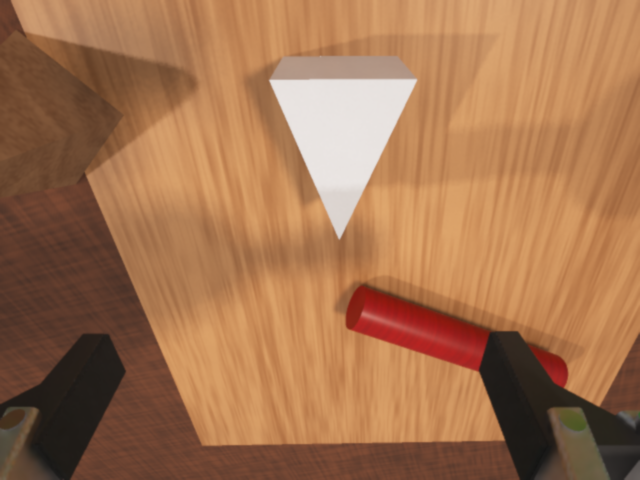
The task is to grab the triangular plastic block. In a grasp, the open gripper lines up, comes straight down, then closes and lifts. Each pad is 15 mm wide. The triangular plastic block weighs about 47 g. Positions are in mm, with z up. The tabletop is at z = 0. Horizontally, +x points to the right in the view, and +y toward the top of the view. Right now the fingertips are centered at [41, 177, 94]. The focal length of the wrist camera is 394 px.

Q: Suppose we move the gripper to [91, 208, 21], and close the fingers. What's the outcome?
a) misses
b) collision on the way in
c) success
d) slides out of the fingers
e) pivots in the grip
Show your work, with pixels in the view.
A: Open fingertips: [313, 149] and [576, 144]
Their height above the table: 21 mm
Way in: a finger hits the triangular plastic block at [309, 150].
Answer: b
